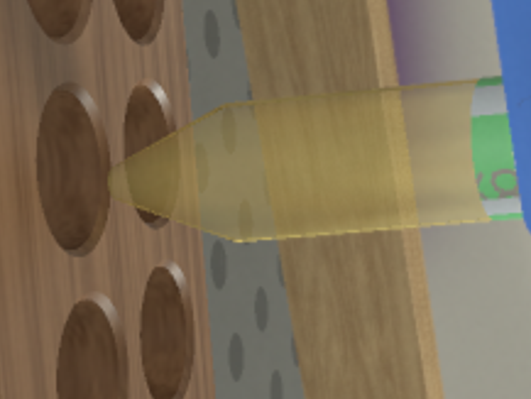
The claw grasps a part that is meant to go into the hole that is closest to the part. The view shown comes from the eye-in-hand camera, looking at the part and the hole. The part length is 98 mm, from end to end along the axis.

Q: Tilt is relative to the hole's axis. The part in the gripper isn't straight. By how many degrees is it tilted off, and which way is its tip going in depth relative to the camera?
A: 7°, tip away from the camera
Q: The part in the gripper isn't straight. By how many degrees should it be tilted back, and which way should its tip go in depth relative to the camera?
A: 7°, tip toward the camera
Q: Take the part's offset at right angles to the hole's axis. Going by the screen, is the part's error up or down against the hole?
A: The error is down on the screen.
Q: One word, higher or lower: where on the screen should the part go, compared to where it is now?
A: higher
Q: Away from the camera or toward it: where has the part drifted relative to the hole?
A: Away from it
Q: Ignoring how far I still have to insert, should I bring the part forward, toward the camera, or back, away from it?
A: I should bring it forward.
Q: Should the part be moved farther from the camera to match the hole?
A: No
